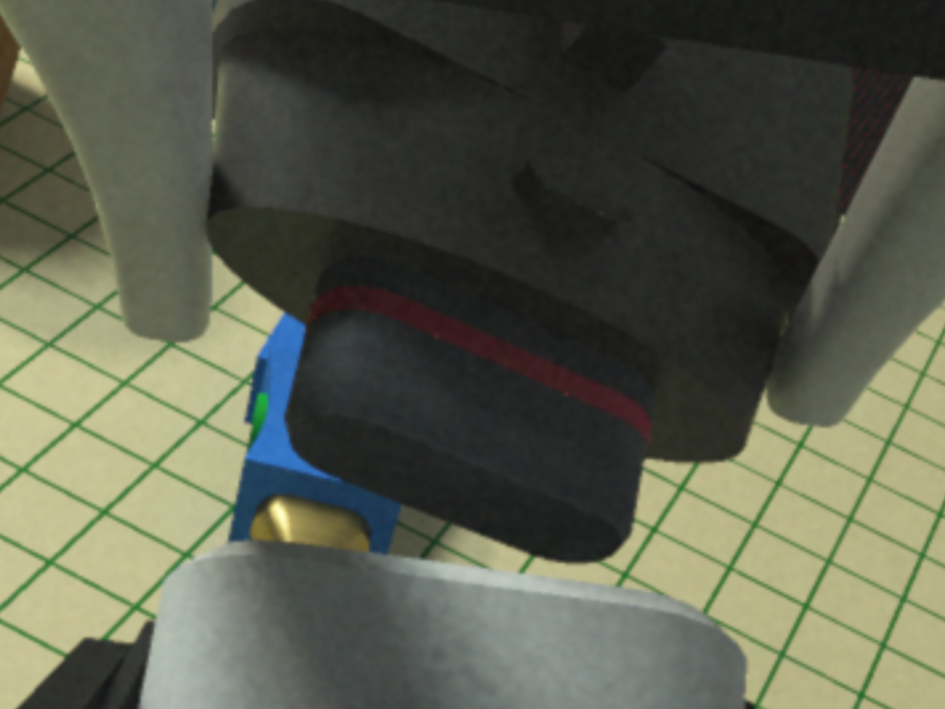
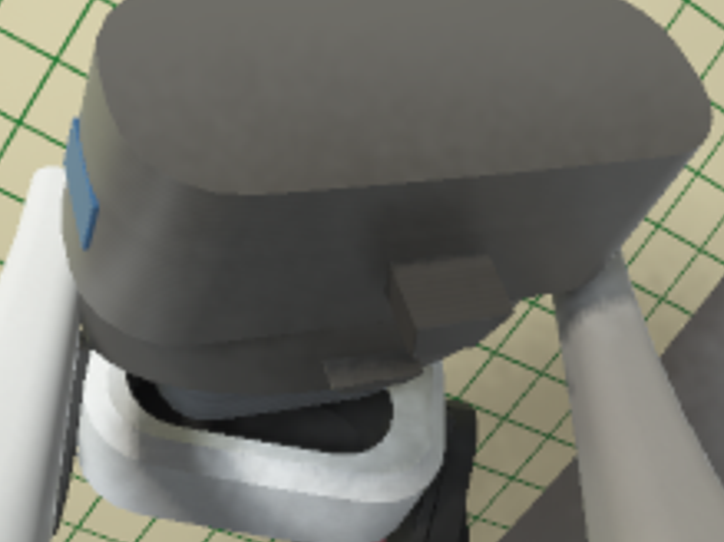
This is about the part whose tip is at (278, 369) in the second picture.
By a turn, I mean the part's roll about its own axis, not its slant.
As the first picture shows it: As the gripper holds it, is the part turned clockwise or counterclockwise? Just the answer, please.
clockwise
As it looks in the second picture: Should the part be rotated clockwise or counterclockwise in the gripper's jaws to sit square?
clockwise
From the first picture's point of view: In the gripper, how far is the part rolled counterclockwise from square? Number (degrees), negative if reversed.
-18
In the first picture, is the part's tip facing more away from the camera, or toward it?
toward
